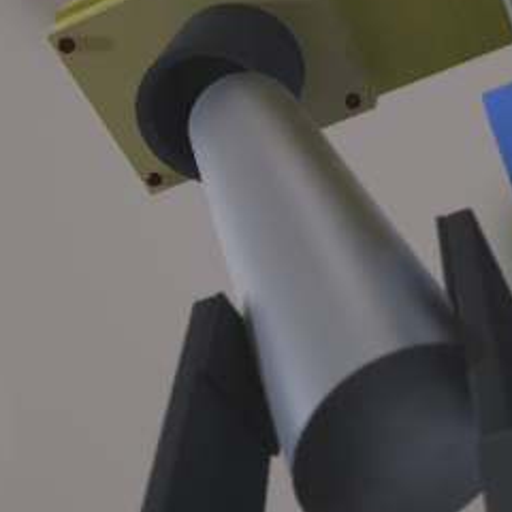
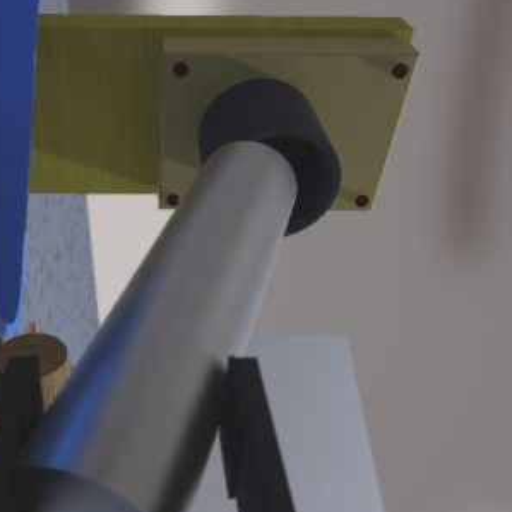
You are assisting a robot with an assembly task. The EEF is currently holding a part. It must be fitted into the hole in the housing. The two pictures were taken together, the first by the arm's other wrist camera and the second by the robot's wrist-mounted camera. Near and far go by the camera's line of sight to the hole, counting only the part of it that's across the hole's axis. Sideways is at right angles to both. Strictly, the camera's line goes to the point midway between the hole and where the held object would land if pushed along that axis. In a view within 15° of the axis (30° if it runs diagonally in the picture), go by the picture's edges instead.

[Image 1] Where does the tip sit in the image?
(246, 126)
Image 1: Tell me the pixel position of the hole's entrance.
(212, 118)
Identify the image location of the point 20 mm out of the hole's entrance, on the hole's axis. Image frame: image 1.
(193, 154)
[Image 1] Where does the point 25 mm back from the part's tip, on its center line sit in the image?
(265, 162)
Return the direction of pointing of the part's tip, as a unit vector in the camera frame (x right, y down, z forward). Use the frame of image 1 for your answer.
[-0.31, -0.33, 0.89]
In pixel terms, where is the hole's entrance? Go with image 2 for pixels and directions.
(273, 187)
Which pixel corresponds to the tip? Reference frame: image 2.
(247, 186)
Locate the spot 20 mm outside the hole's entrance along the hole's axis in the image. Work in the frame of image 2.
(286, 225)
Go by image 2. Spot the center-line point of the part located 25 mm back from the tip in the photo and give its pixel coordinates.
(226, 229)
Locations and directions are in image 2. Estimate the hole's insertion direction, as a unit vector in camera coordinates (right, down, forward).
[0.00, -0.63, 0.78]
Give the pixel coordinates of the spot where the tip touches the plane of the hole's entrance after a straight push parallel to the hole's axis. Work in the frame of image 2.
(244, 176)
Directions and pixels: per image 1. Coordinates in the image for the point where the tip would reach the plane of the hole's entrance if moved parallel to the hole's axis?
(250, 117)
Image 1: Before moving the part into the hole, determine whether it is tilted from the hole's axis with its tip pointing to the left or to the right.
left
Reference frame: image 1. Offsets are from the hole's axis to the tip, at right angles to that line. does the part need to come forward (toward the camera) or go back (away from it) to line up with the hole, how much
back, 4.9 mm
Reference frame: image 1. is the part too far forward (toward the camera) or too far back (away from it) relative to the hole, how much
too far forward, 4.9 mm
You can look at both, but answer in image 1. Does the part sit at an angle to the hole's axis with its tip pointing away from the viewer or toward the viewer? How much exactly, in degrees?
15 degrees away
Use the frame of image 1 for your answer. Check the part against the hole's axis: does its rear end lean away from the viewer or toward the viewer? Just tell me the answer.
toward
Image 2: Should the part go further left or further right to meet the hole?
right
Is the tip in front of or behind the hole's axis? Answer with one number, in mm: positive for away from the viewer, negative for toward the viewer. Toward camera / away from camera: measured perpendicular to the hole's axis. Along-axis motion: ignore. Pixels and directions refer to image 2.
-6.9
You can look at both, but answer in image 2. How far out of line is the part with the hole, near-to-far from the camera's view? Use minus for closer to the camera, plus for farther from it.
-6.9 mm
